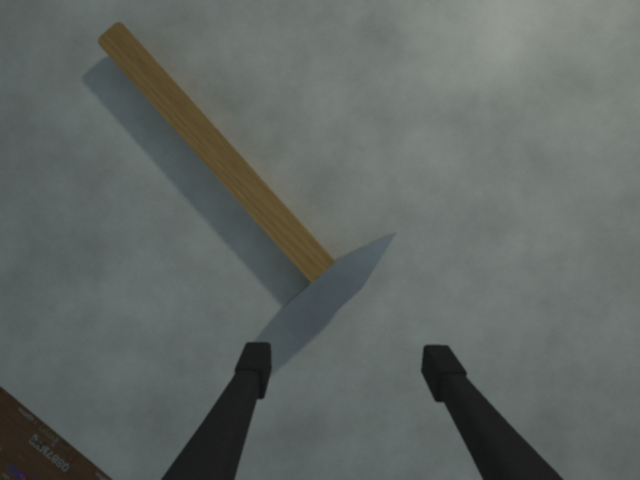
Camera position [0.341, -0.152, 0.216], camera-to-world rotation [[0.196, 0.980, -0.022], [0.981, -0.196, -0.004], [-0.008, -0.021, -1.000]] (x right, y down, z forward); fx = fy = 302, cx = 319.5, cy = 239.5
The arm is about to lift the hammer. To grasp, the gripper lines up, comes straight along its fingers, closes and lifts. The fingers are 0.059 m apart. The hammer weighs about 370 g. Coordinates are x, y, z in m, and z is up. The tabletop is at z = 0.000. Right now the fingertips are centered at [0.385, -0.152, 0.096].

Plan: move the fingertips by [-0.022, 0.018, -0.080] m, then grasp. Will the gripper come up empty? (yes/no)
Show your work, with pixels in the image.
Open fingertips: [312, 274] and [402, 275]
Their height above the table: 0.016 m
Way in: a finger hits the hammer at [310, 288].
Answer: yes
